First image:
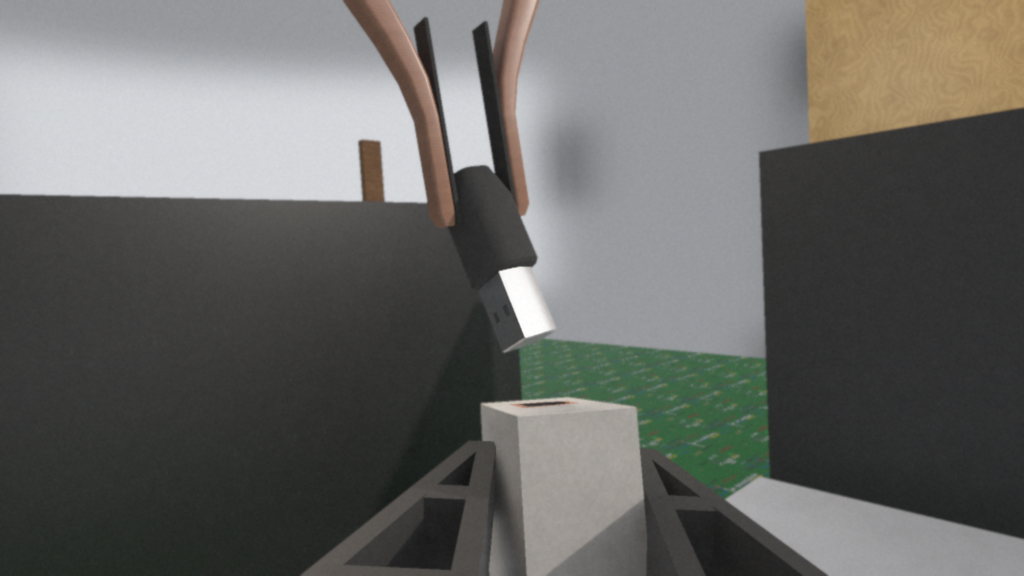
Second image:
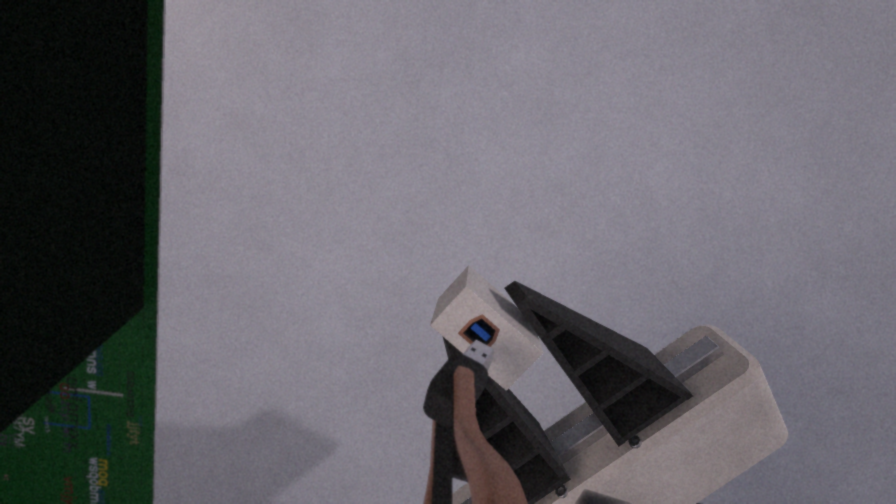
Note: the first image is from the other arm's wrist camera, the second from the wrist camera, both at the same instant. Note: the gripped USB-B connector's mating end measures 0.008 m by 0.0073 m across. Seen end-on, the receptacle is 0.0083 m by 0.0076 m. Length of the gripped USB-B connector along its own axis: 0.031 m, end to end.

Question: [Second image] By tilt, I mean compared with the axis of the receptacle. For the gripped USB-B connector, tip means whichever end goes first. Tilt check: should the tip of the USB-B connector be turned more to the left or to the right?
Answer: left
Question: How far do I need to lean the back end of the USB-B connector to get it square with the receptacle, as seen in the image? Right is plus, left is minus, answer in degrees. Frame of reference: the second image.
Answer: 18°
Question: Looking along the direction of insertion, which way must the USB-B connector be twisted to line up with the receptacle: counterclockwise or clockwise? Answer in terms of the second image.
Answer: clockwise
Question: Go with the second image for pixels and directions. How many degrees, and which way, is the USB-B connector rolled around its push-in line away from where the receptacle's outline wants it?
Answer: 19° counterclockwise.
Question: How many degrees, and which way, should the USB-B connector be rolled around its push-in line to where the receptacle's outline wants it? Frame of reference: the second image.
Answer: 19° clockwise.
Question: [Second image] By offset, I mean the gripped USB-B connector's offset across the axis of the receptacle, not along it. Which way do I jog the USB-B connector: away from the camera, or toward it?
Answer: toward
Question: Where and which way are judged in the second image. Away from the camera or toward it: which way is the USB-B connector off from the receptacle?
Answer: away
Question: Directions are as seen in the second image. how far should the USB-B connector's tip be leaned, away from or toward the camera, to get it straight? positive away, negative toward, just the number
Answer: +7°
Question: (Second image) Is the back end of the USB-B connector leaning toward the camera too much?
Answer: No
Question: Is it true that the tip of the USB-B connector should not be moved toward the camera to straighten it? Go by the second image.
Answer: Yes
